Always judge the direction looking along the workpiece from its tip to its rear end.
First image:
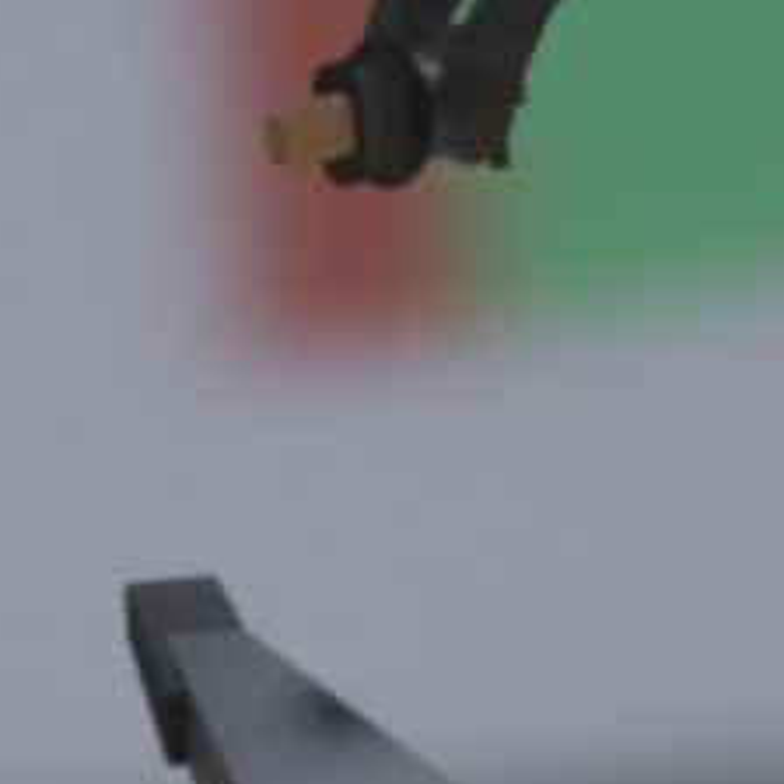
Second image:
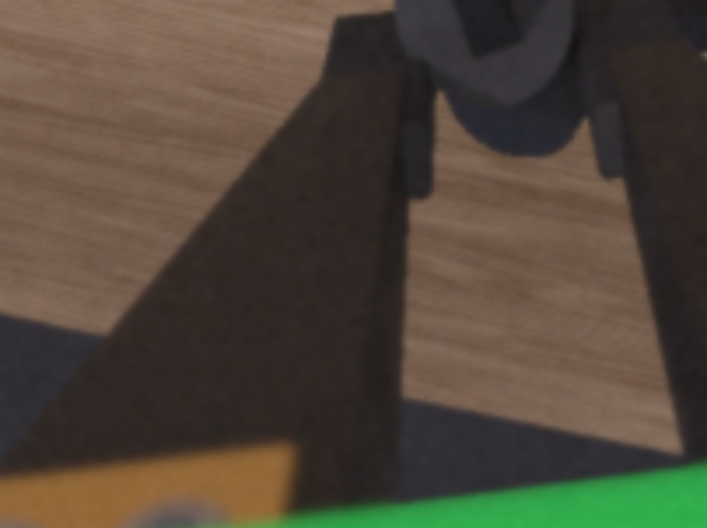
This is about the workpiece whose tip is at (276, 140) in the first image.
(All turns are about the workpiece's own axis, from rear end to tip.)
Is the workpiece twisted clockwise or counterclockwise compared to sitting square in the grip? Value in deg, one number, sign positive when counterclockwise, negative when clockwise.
-13
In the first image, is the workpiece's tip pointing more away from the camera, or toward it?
toward
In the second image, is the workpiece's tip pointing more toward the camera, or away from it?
away
